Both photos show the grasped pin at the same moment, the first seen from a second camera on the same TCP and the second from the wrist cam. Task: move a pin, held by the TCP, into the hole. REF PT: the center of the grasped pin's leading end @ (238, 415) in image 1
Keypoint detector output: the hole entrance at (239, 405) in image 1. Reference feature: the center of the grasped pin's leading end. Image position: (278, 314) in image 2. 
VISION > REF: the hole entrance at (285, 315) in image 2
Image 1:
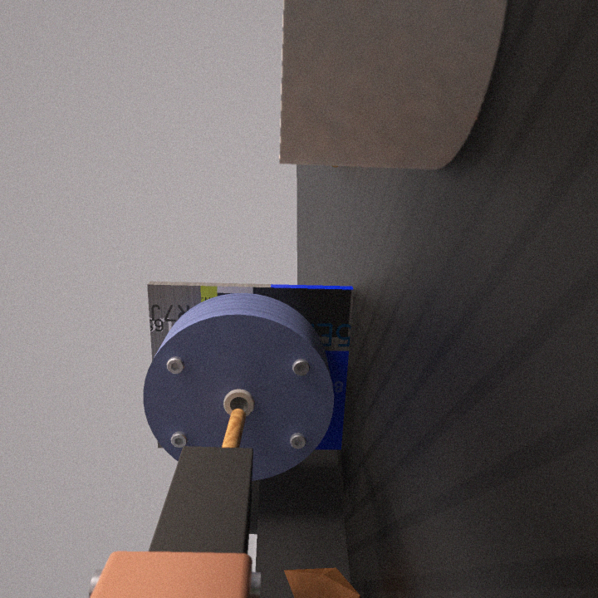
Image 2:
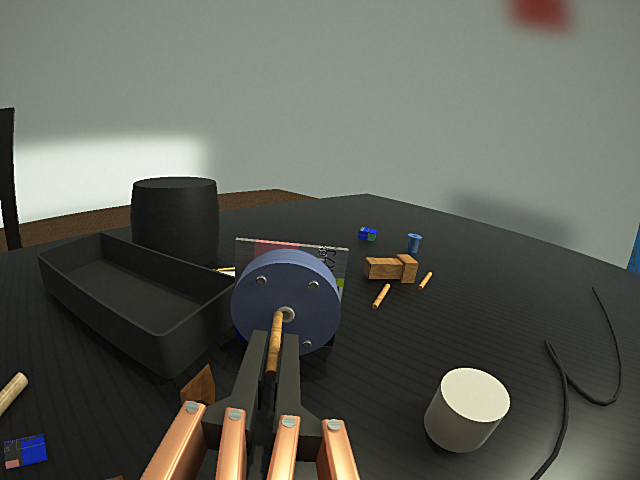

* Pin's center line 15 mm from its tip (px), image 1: (232, 439)
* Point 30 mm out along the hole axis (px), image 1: (230, 459)
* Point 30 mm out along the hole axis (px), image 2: (281, 346)
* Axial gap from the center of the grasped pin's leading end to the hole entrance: 0 mm
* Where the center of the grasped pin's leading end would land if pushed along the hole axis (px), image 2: (278, 314)
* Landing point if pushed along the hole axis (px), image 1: (238, 415)

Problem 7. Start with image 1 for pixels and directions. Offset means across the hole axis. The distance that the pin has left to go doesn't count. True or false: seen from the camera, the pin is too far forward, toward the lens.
False

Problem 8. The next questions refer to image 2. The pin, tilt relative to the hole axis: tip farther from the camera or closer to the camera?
Farther
